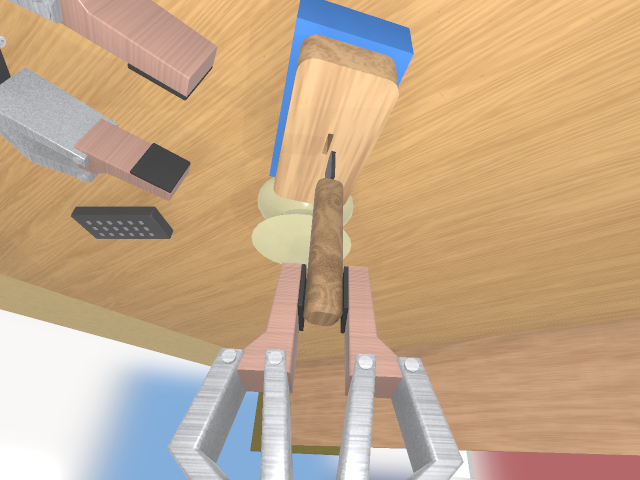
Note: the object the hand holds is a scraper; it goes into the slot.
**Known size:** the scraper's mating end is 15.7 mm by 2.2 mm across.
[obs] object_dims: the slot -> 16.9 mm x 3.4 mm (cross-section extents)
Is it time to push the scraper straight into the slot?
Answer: Not yet. Swing the scraper's rear end 8.9° further from the camera, pivoting on its tip. Shift the scraper 2.4 mm to the left and 1.6 mm nearer to the camera. Then guide it straight in.
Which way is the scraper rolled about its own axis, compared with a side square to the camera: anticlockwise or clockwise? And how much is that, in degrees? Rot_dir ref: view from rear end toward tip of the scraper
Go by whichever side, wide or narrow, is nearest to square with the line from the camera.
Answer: clockwise, 13.5°
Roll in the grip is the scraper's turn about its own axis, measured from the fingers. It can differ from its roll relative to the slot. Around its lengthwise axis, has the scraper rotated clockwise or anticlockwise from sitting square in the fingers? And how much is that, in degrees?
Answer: clockwise, 13.5°
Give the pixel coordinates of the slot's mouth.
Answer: (327, 144)
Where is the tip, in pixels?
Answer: (330, 154)
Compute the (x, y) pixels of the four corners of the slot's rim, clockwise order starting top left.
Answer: (328, 133), (333, 134), (326, 154), (321, 153)
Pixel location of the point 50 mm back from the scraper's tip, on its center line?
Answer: (327, 209)
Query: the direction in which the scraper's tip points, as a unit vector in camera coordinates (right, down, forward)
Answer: [0.04, -0.74, 0.67]
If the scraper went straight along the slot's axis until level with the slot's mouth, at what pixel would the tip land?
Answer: (331, 146)
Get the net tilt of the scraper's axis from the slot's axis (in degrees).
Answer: 8.9°
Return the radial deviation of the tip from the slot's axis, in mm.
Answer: 2.8 mm
